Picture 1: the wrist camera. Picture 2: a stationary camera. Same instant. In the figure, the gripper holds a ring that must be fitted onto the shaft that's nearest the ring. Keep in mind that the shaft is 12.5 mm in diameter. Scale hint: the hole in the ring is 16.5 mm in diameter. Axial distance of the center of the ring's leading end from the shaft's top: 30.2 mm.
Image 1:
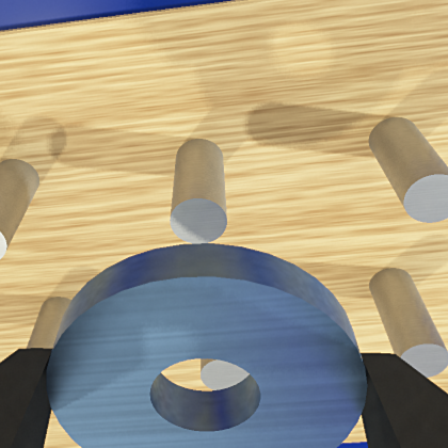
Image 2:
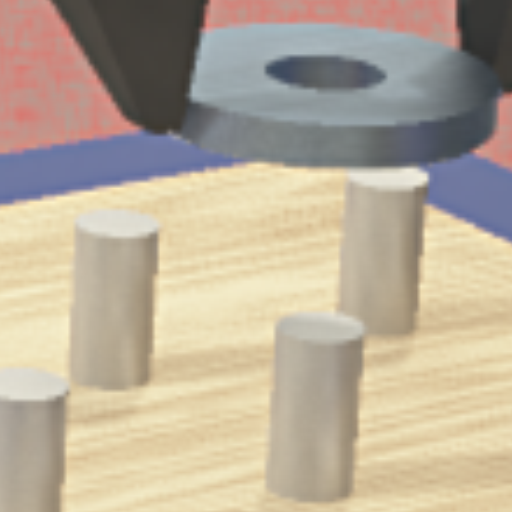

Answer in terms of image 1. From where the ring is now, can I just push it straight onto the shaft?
Yes. It's lined up and straight, so slide it straight on.
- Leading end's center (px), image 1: x=205, y=356
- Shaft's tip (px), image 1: x=198, y=221
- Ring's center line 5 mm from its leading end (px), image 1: x=205, y=387
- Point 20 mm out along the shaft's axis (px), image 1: x=197, y=298
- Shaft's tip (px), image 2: x=320, y=326
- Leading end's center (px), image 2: x=322, y=117
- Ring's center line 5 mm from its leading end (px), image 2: x=324, y=81
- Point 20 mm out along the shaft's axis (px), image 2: x=330, y=189
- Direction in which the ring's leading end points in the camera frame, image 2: [-0.03, 0.92, 0.38]
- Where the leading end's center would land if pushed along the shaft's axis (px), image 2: x=307, y=324
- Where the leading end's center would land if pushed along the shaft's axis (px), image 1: x=204, y=226
